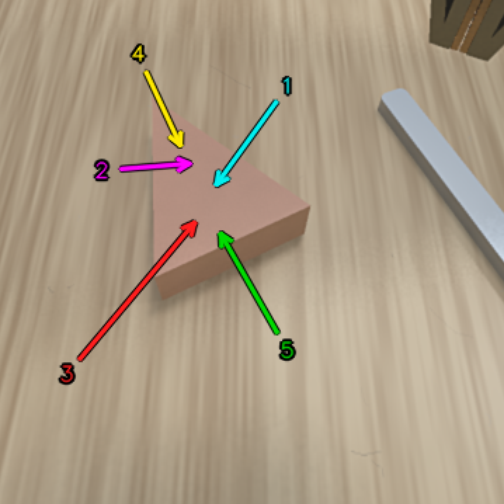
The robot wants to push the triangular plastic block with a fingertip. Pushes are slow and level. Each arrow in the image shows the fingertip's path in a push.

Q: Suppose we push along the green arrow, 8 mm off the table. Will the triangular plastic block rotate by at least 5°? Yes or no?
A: No
